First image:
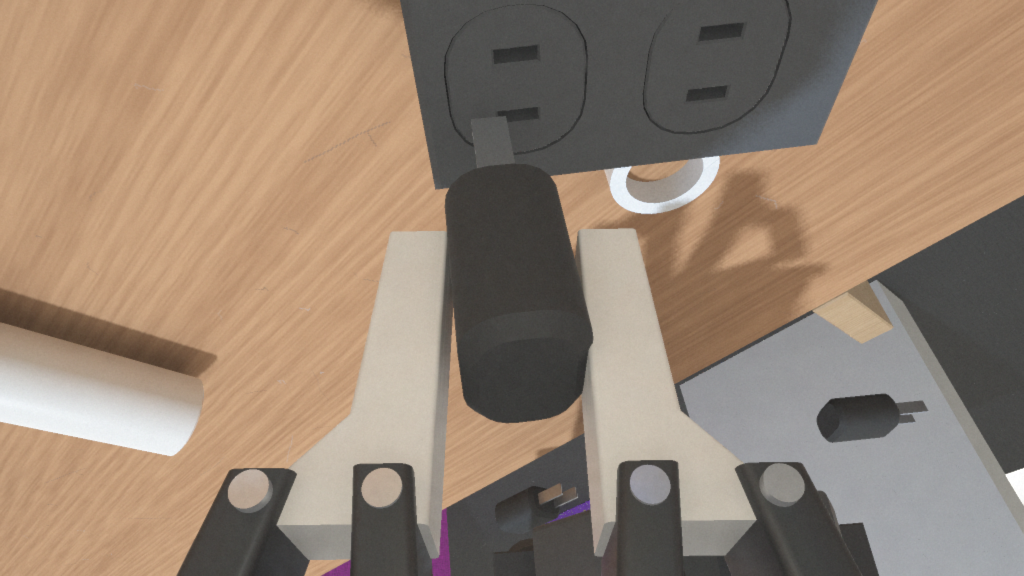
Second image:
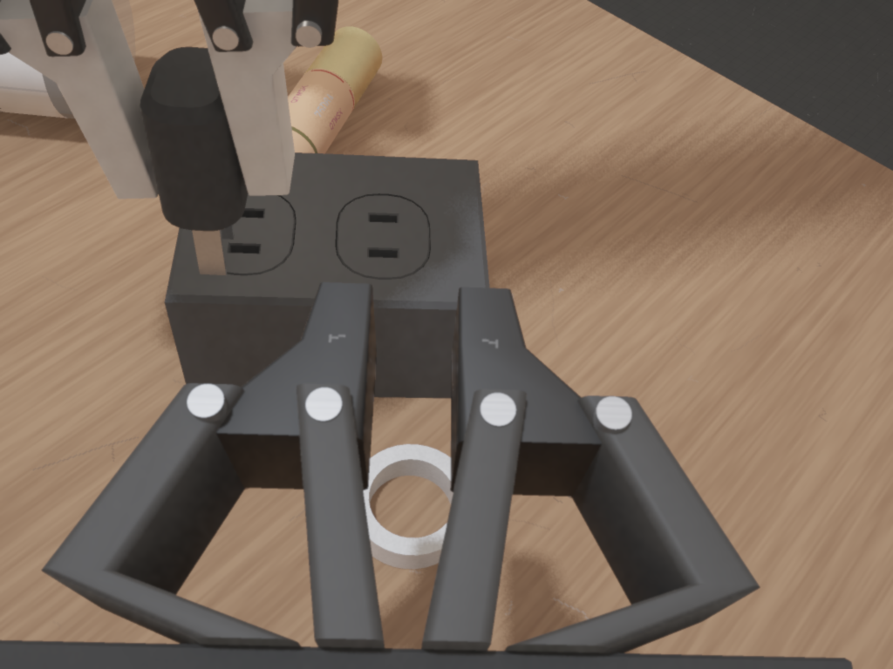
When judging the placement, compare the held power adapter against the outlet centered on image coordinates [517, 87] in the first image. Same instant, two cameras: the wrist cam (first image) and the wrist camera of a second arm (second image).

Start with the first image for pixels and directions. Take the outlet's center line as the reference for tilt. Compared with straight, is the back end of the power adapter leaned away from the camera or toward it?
Toward the camera
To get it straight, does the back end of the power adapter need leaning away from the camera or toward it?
Away from the camera
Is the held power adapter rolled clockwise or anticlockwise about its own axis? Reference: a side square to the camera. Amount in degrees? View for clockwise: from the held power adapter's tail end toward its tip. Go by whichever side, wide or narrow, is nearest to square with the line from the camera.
5° clockwise
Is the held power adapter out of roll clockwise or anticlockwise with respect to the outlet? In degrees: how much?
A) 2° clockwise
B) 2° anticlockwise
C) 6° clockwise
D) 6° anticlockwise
A
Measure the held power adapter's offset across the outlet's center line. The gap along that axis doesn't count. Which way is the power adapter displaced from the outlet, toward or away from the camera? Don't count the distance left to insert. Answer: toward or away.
away
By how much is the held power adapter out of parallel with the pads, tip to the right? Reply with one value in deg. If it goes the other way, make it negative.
-7
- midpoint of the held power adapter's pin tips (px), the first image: (489, 148)
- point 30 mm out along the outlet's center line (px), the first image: (543, 210)
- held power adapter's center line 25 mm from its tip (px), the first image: (505, 243)
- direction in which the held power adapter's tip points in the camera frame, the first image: [-0.12, -0.76, 0.64]
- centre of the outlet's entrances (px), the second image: (246, 230)
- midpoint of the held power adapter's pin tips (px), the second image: (217, 255)
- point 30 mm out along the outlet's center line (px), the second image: (235, 140)
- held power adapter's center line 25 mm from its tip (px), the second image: (205, 177)
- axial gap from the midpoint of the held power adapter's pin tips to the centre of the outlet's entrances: 2.3 mm
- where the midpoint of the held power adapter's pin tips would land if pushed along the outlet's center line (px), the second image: (218, 261)
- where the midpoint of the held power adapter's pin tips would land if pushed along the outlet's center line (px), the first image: (488, 140)
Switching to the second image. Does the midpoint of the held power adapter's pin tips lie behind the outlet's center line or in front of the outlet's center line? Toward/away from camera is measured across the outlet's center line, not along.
in front
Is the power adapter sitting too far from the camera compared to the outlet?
No
